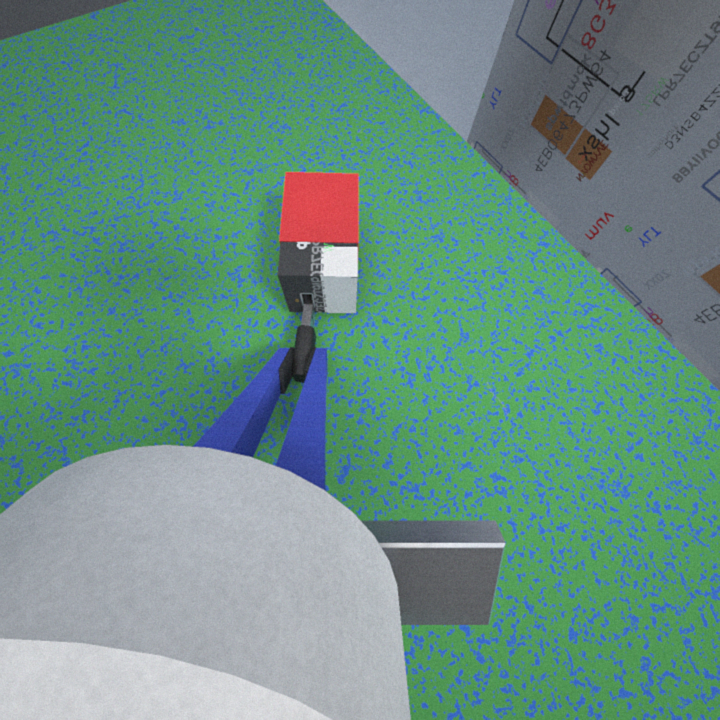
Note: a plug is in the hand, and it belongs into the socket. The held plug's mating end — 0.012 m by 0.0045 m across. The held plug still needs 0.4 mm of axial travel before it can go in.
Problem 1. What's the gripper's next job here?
Tilt the plug's tail end 4° right, pivoting on its tip. Move the plug 1 mm left and 9 mm toward the camera. Then guide it straight in.

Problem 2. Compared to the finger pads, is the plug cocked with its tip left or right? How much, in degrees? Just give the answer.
right, 4°

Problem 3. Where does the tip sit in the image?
(309, 310)

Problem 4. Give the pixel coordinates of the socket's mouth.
(307, 300)

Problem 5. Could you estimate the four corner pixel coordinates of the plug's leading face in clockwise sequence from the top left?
(303, 303), (312, 304), (315, 316), (307, 315)

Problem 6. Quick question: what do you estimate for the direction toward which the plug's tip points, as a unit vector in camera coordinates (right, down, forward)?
[0.06, -0.93, 0.37]

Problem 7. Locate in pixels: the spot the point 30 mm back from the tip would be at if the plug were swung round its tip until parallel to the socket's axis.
(306, 366)

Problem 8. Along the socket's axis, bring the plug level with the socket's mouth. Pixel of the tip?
(309, 309)
